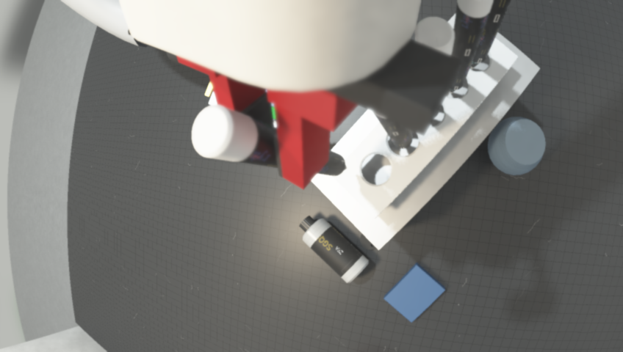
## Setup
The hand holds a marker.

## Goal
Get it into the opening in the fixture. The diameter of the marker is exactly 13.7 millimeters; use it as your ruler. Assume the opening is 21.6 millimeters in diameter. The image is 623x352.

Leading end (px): (346, 168)
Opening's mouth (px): (376, 169)

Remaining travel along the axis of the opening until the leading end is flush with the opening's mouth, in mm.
Hard to tell from nearly end-on: about 8 to 30 mm. A look from the side would settle it.
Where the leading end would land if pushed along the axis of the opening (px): (350, 169)

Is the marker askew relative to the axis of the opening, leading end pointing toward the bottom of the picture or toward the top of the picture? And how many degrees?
Down, 1 deg

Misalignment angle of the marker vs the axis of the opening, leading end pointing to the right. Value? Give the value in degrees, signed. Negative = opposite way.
1

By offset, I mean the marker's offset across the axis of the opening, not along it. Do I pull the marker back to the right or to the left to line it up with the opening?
right

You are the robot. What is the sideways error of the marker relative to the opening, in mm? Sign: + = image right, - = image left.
-18.0 mm
